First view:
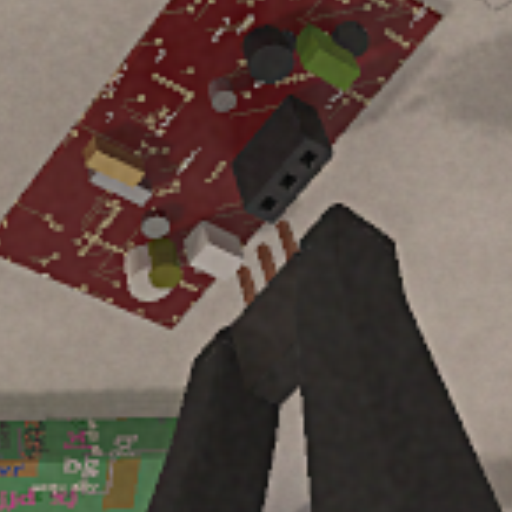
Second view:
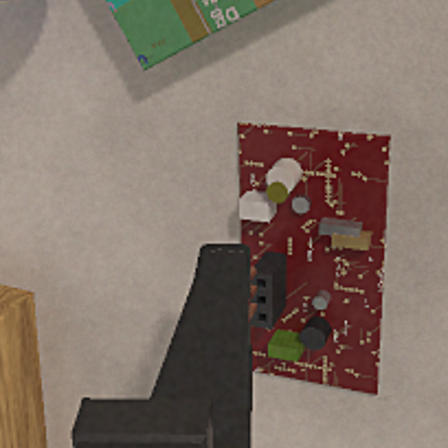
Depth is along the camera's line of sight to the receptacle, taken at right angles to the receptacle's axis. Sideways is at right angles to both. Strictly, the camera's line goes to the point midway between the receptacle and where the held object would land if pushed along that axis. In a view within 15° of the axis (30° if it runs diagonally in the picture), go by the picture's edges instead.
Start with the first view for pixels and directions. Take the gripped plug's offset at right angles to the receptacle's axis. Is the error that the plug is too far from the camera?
Yes

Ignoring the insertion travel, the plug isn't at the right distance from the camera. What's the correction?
Bring it closer to the camera.

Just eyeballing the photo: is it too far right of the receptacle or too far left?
It's too far left.

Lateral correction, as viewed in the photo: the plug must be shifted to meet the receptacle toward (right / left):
Right

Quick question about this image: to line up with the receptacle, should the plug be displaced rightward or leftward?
It should be displaced rightward.
